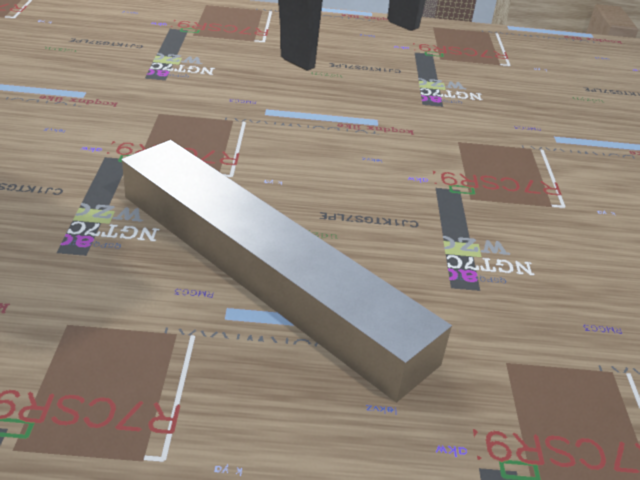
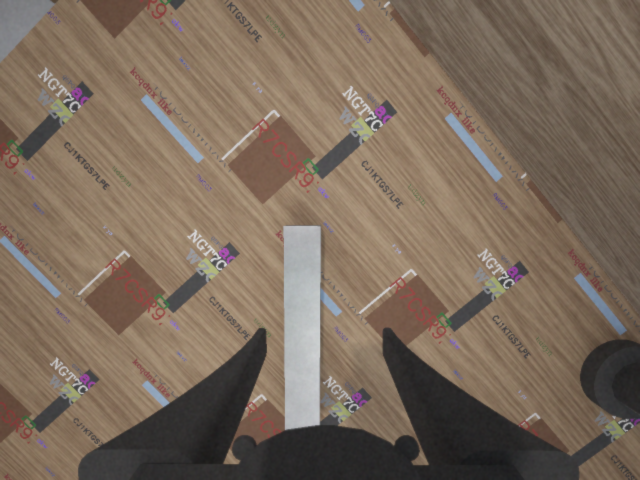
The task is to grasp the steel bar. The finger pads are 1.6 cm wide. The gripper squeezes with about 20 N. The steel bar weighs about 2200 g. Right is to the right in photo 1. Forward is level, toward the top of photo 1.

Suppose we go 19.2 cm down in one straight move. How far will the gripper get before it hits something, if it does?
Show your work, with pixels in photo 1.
Path of the gripper's tip: (353, 43) to (314, 367)
Height above the table: 17.8 cm to -1.4 cm
After 14.7 cm, a finger hits the steel bar at (368, 289).
Answer: About 14.7 cm
